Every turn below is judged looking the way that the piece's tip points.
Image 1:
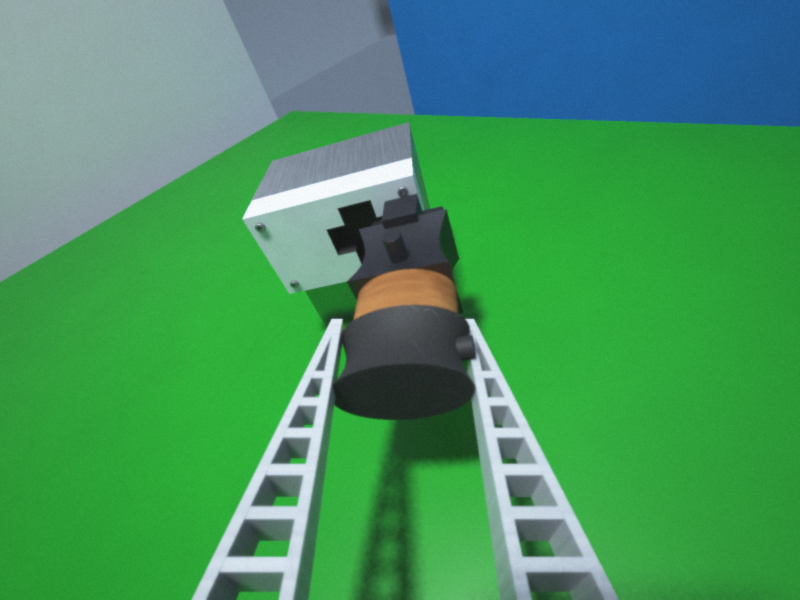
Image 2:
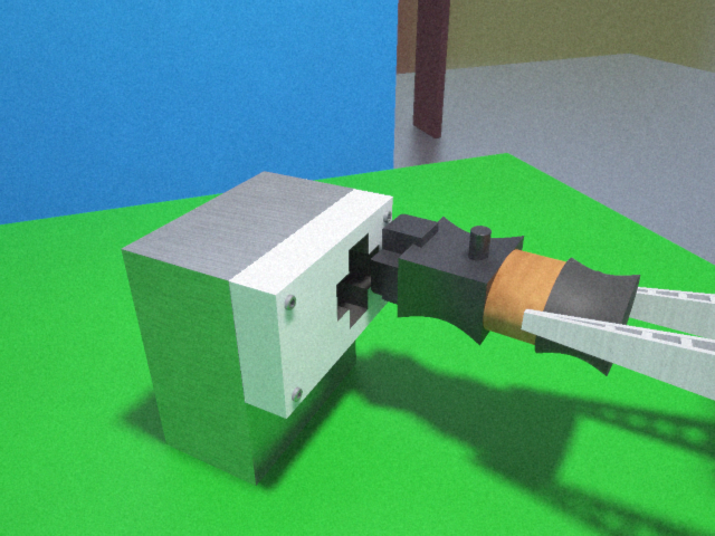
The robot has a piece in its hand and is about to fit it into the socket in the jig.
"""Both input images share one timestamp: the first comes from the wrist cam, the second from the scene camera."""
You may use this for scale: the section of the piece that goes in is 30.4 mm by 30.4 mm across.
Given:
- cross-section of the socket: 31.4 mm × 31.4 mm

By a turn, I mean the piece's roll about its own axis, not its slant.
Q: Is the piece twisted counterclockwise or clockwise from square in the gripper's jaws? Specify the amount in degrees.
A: counterclockwise, 17.2 degrees
